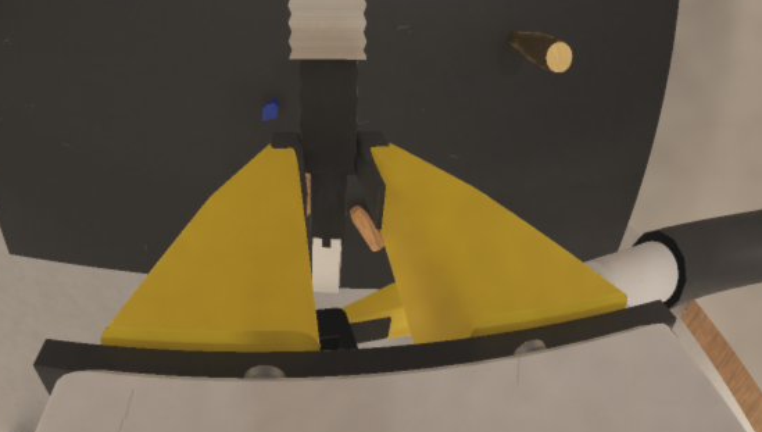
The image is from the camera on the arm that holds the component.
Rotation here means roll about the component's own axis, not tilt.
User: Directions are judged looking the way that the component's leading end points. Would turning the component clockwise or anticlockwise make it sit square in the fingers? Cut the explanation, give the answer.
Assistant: anticlockwise
